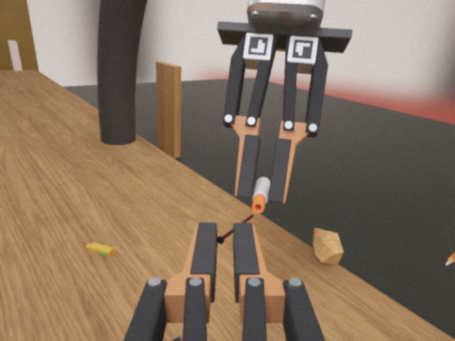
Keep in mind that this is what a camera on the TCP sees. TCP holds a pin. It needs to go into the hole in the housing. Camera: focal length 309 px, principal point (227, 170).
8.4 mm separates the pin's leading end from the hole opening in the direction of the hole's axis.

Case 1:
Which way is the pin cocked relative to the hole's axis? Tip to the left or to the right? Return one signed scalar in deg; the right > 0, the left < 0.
20
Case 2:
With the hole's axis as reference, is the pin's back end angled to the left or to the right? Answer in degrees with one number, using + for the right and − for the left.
-20
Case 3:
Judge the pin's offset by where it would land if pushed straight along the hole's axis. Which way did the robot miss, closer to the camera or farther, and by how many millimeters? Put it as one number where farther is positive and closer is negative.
+1.0 mm
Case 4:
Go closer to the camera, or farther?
Closer.
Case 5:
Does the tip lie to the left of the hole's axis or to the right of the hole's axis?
left
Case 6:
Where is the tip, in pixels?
(253, 214)
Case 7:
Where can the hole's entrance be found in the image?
(257, 207)
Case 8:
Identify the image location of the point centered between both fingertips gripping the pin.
(225, 235)
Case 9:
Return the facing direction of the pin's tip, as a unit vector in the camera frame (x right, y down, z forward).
[0.51, -0.22, 0.83]
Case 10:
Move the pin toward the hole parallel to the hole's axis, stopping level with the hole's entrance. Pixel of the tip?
(255, 208)
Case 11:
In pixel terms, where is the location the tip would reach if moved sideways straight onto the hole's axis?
(256, 213)
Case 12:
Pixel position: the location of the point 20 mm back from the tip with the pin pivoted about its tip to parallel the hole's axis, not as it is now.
(250, 230)
